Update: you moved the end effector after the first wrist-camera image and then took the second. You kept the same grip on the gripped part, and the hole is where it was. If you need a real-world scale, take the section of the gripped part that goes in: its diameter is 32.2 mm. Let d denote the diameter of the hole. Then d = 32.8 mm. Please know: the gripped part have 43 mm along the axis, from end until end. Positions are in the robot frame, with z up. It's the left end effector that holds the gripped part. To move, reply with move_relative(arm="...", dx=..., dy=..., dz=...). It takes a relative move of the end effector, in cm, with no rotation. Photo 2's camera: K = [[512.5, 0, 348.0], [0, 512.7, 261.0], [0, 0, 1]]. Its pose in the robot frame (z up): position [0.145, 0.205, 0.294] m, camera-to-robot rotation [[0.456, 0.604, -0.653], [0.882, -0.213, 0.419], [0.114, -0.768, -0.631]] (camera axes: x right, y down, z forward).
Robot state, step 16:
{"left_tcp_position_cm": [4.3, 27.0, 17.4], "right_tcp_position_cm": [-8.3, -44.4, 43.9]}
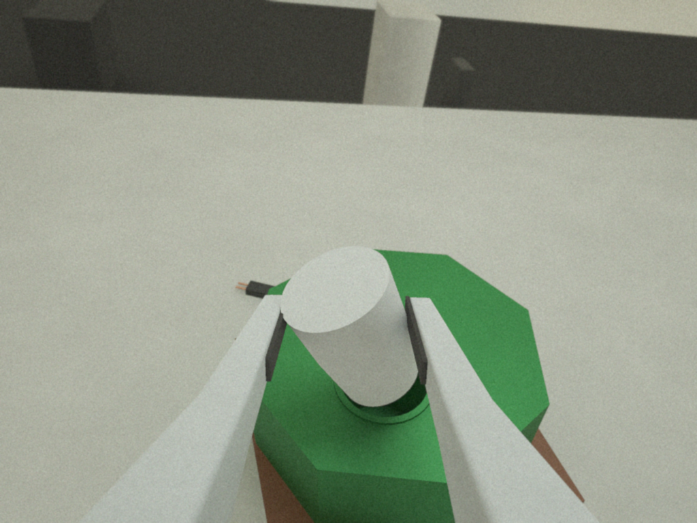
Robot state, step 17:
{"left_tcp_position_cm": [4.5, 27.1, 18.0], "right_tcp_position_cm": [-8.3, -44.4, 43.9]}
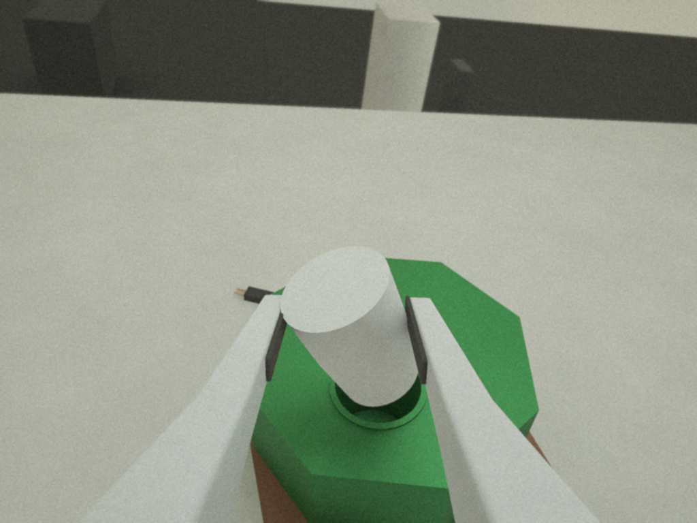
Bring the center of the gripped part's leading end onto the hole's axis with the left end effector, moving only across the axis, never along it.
move_relative(arm="left", dx=-0.7, dy=0.5, dz=0.0)
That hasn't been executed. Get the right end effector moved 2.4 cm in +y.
move_relative(arm="right", dx=0.0, dy=2.4, dz=0.0)
